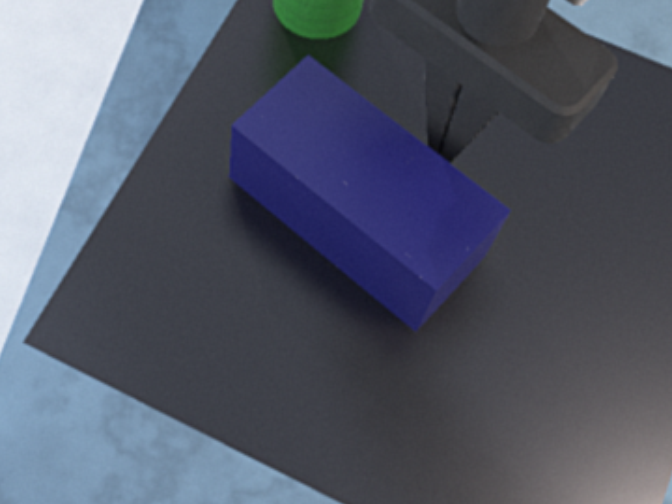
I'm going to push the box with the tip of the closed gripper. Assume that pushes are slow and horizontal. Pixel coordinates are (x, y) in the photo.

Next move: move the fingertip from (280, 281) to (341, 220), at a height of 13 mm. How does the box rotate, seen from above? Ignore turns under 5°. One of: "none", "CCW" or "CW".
none
